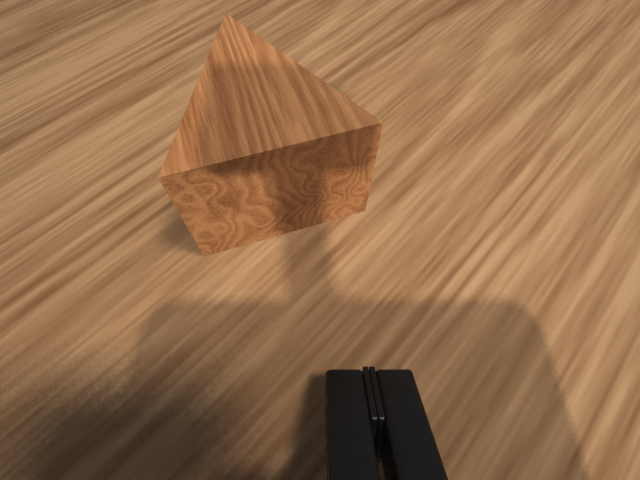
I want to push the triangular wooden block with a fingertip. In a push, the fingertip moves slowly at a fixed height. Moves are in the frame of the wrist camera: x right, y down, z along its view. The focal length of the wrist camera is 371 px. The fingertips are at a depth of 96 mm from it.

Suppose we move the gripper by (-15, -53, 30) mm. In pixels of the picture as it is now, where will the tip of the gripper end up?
(311, 195)

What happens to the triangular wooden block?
It slides, and turns counterclockwise by about 5° (seen from above).

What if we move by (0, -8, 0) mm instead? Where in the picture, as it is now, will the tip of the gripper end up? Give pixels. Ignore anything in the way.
(367, 357)
